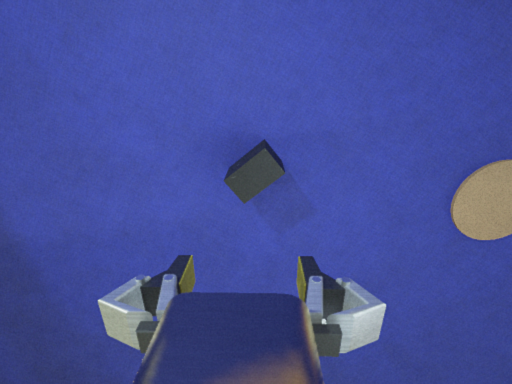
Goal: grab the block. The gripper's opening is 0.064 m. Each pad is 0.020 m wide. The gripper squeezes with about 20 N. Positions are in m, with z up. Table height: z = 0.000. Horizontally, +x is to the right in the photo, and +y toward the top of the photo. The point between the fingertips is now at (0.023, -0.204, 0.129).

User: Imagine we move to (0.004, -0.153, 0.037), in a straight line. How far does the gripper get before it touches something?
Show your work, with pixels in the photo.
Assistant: Path of the gripper's tip: (245, 269) to (229, 153)
Height above the table: 0.129 m to 0.037 m
After 0.101 m, a finger hits the block at (267, 151).
Answer: About 0.101 m

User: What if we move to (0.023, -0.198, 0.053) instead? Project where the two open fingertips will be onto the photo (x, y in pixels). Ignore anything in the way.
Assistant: (214, 208) and (286, 208)

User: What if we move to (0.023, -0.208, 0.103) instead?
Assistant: (203, 250) and (292, 250)
